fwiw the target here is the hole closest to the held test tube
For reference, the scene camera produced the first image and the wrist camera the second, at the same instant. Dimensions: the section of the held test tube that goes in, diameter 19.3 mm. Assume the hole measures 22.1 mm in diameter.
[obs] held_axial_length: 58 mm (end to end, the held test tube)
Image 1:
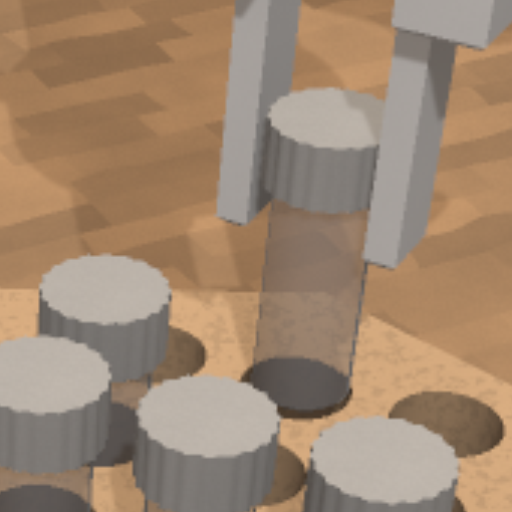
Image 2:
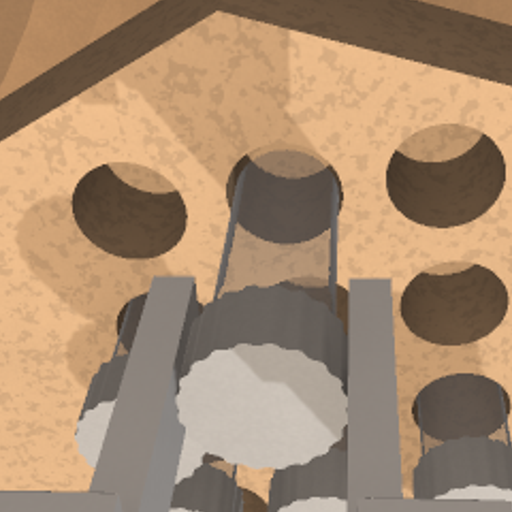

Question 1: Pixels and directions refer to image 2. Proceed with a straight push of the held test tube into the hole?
Yes. It's lined up and straight, so slide it straight in.
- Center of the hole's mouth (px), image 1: (295, 387)
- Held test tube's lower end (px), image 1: (300, 385)
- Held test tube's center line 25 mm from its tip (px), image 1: (314, 275)
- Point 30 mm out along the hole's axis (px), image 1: (312, 255)
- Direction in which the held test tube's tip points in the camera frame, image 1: [0.01, 0.76, 0.65]
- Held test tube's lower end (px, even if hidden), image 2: (287, 193)
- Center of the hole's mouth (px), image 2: (284, 195)
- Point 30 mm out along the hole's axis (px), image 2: (273, 292)
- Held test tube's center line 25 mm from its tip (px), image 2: (278, 270)
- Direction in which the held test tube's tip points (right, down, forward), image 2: [0.03, -0.61, 0.79]
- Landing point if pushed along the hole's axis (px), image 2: (287, 192)
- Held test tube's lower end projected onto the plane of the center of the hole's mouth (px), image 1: (299, 386)
